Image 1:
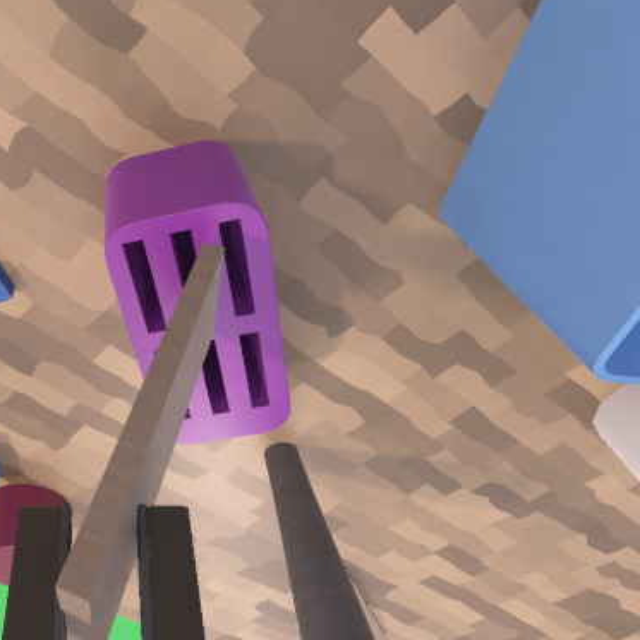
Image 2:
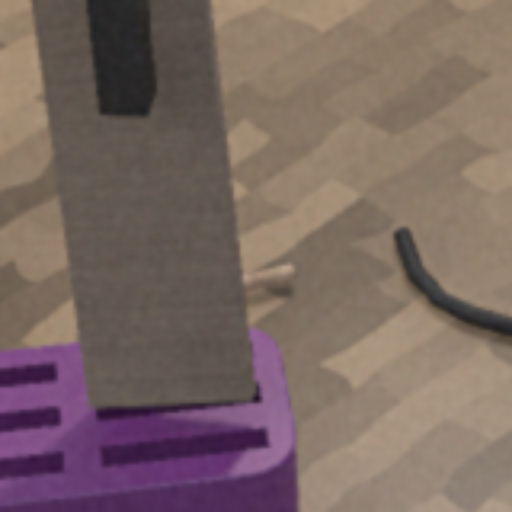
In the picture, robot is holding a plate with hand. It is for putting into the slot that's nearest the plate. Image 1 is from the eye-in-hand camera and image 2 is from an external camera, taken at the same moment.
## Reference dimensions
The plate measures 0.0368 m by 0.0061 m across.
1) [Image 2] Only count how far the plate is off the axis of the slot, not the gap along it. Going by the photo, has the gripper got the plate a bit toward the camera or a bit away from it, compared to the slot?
A bit toward the camera, 4.5 mm.
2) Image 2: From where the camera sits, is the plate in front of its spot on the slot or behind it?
in front
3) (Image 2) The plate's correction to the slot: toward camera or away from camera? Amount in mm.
Away from camera, 4.5 mm.
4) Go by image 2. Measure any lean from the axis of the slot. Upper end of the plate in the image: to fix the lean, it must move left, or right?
right
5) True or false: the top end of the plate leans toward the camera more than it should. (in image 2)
False
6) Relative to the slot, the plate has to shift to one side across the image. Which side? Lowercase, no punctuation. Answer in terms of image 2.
right
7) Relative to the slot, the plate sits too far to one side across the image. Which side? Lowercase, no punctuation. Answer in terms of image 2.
left
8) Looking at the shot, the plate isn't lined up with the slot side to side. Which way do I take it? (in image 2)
Right
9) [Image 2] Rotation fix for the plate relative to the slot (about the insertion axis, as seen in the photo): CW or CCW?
CCW
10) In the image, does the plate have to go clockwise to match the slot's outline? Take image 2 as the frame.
No.
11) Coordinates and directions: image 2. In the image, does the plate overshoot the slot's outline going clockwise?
Yes.
